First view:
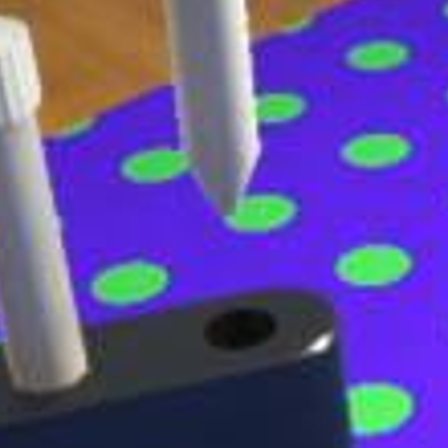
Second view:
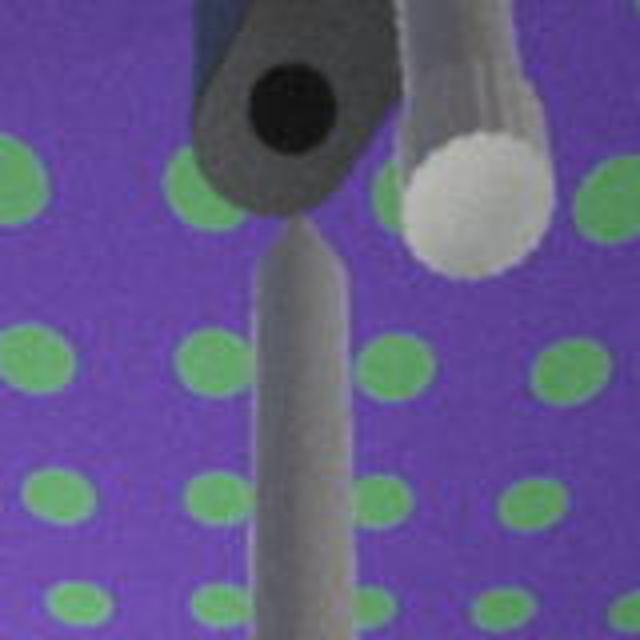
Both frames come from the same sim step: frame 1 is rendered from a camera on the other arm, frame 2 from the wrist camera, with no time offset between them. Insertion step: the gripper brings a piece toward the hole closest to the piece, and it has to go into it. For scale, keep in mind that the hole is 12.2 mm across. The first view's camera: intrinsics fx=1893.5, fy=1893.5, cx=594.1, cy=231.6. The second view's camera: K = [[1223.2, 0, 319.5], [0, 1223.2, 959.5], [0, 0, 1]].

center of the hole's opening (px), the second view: (292, 109)
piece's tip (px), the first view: (226, 212)
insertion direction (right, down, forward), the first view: [0.03, 0.86, 0.52]
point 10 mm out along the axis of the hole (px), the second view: (293, 157)
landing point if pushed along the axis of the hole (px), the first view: (243, 324)
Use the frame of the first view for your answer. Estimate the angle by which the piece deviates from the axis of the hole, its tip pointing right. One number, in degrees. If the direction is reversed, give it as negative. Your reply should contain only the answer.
-2.2
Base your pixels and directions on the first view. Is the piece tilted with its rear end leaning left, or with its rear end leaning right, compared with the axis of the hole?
right
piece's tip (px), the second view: (299, 224)
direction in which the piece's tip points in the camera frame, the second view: [-0.01, -0.93, 0.37]
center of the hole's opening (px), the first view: (240, 328)
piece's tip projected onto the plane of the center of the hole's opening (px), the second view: (295, 118)
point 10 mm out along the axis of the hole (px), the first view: (232, 277)
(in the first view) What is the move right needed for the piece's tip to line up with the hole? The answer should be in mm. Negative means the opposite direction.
-1
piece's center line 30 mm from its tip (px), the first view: (208, 40)
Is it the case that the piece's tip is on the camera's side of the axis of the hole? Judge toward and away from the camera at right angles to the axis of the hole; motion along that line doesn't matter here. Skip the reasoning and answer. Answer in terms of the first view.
no
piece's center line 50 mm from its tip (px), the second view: (302, 534)
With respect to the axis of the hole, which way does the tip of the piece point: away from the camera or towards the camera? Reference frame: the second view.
towards
